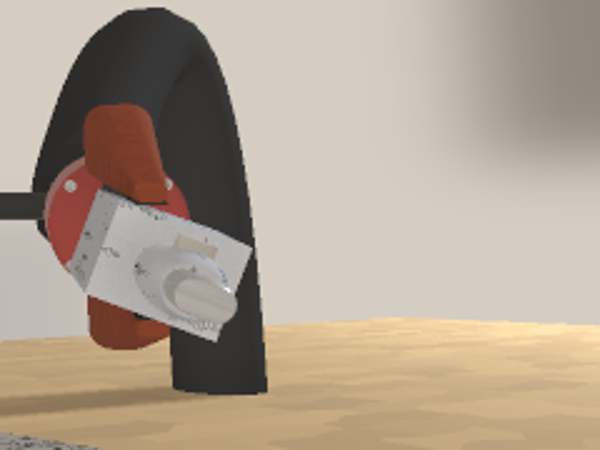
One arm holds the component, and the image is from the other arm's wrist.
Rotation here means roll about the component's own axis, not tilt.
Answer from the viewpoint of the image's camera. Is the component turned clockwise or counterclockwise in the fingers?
Clockwise
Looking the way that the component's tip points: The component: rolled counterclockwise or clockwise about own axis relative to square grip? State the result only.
Counterclockwise
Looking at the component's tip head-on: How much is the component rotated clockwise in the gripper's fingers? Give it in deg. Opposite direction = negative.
21
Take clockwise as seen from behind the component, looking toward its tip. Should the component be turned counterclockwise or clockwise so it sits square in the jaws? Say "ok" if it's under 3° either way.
Clockwise
